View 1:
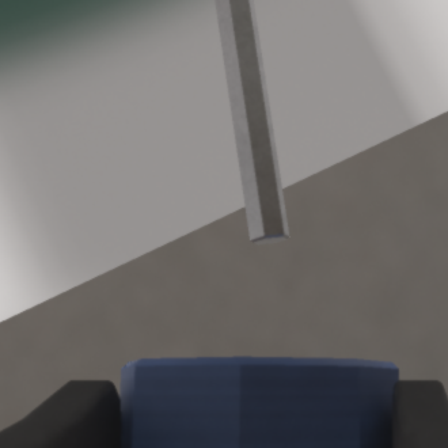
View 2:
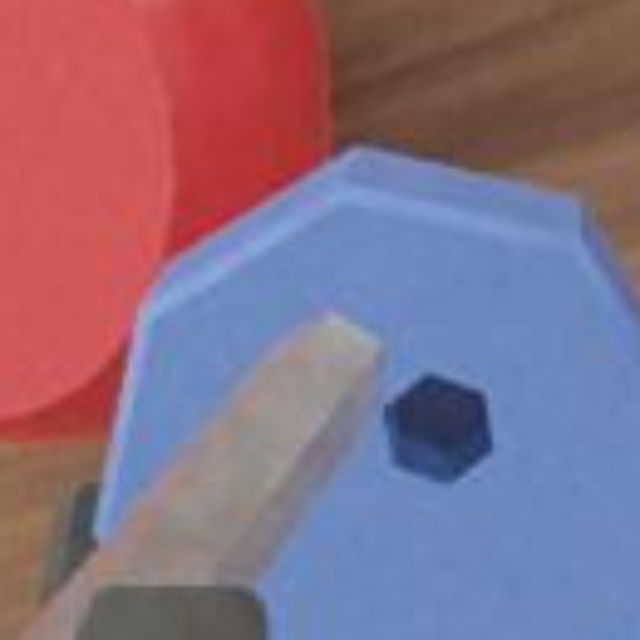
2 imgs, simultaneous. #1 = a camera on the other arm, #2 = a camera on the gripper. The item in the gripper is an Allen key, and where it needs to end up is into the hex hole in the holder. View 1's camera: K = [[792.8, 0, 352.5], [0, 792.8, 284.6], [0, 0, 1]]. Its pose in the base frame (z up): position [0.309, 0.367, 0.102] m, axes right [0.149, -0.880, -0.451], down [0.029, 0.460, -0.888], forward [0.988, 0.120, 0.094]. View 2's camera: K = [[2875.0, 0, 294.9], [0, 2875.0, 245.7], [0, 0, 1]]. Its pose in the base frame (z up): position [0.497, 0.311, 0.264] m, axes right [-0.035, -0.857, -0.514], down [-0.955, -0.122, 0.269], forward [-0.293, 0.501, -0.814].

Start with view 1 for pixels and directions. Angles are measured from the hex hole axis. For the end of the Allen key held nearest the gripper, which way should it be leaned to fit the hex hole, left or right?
right

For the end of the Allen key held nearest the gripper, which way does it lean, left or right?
left

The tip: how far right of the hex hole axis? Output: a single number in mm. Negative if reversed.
-3

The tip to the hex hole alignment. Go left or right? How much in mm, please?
3 mm right

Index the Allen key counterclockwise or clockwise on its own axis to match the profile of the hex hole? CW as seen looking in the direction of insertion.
Counterclockwise

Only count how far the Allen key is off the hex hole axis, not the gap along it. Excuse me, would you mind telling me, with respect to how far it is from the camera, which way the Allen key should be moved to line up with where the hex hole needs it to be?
Nearer the camera

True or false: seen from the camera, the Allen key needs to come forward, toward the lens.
True
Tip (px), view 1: [270, 240]
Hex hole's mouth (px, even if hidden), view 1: [285, 363]
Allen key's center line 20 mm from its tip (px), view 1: [253, 128]
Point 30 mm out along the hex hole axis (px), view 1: [287, 174]
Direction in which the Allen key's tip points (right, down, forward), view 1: [0.16, 0.98, -0.10]
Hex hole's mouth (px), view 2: [438, 429]
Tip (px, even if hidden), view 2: [333, 367]
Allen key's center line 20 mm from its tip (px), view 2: [248, 476]
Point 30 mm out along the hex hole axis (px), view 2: [418, 568]
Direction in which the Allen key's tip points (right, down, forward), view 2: [0.23, -0.24, 0.94]
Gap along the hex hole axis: 21 mm
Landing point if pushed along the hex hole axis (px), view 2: [357, 290]
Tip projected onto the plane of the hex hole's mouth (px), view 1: [268, 365]

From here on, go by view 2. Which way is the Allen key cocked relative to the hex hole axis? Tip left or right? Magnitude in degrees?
9 deg right

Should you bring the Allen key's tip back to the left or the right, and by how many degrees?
The left, 9°
